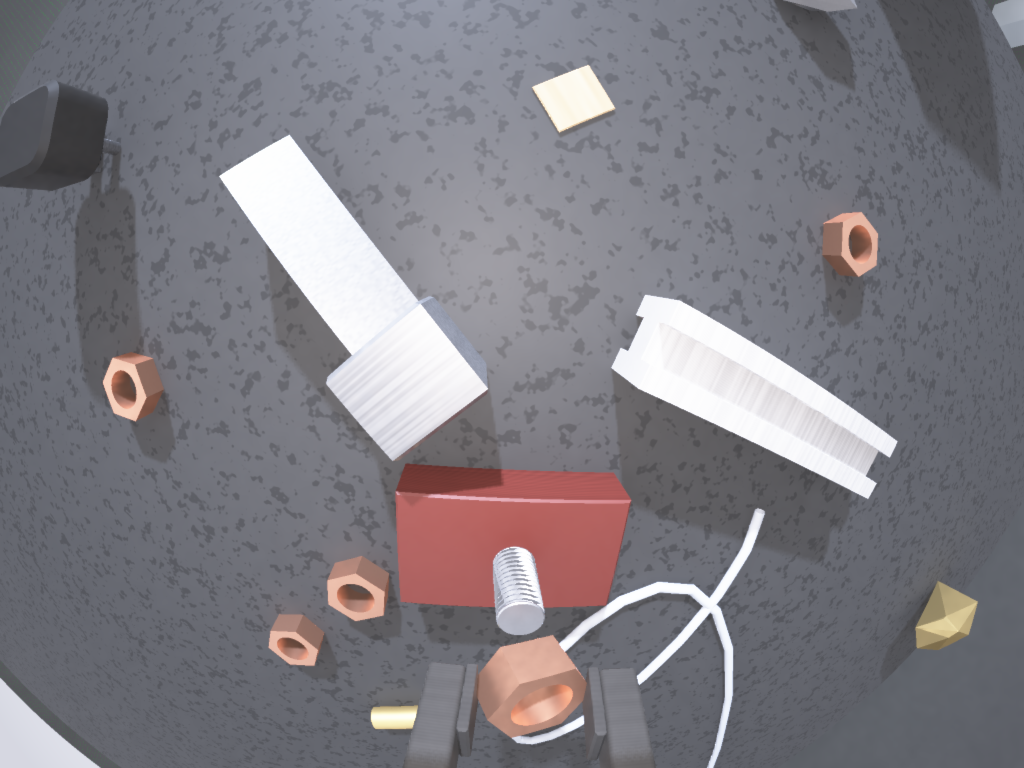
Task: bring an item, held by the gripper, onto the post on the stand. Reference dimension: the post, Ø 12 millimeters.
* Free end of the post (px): (521, 619)
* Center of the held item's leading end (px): (522, 670)
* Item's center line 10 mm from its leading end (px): (541, 705)
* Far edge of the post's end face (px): (522, 635)
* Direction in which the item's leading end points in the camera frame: [-0.36, -0.23, 0.90]
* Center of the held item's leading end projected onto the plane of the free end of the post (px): (515, 618)
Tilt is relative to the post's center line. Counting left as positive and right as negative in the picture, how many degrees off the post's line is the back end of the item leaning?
-17°
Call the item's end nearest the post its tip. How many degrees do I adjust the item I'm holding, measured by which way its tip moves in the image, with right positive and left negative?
17°
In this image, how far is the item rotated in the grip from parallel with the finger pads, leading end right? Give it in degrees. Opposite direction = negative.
-24
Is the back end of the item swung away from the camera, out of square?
Yes
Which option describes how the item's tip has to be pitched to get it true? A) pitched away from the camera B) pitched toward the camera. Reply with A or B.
A
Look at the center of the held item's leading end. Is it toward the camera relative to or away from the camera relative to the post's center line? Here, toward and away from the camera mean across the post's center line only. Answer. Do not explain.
Toward
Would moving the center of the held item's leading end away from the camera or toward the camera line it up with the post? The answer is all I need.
Away
